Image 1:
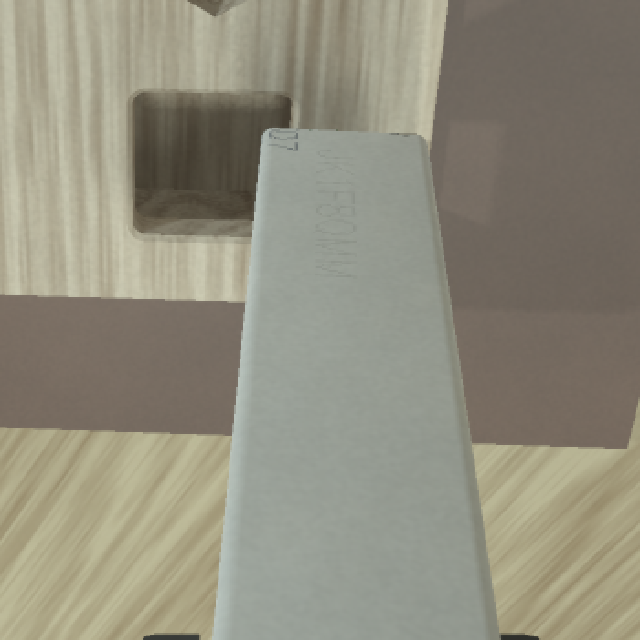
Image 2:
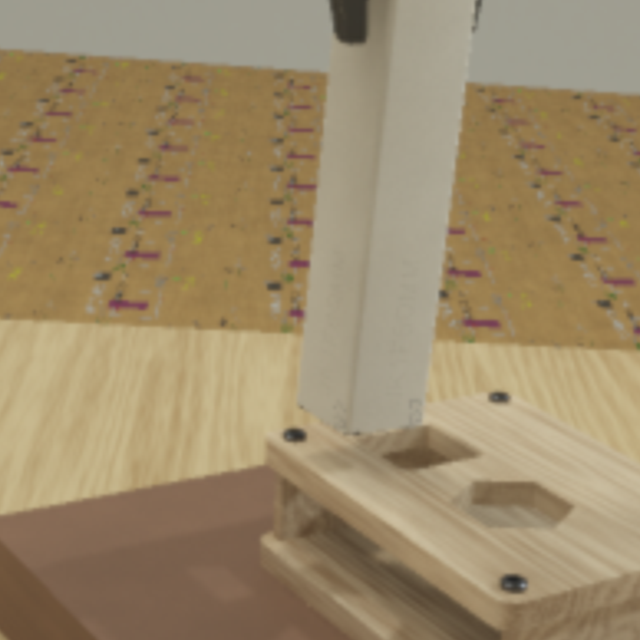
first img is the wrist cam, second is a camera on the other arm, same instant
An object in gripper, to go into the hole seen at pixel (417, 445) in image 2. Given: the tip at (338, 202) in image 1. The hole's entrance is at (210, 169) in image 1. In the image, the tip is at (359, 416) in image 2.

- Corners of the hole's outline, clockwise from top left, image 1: (132, 93), (294, 96), (285, 240), (132, 236)
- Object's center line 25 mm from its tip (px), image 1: (340, 308)
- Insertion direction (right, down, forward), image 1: [0.06, -0.53, 0.85]
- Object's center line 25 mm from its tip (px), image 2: (372, 298)
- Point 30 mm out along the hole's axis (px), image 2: (428, 310)
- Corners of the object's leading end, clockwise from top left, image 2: (297, 405), (371, 397), (421, 427), (345, 436)
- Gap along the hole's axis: 9 mm
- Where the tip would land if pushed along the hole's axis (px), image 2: (356, 457)
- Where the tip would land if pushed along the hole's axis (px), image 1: (333, 170)
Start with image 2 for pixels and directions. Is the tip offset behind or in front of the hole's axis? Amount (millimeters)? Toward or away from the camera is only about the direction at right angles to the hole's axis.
9 mm in front
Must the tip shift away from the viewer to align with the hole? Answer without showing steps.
Yes
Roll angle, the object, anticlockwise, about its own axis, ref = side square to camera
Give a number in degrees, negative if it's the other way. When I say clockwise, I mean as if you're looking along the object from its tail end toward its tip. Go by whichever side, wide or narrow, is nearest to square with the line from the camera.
35.3
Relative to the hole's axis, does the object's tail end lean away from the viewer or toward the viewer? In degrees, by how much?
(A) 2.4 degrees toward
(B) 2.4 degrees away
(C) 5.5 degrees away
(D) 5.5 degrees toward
B
